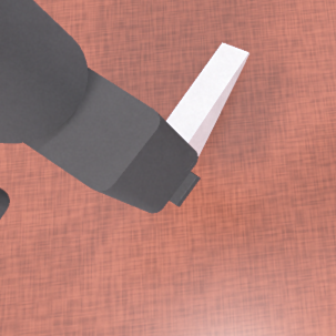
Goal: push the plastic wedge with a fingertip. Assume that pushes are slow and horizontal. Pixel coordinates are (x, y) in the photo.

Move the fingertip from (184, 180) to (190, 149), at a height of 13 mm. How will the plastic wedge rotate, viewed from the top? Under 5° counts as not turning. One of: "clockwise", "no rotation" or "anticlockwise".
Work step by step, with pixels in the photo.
In the photo, it goes mostly up.
The center of mass is at (199, 110).
The push's line passes through the center of mass.
Pushing up, through the center of mass, slides it with almost no turn.
Answer: no rotation
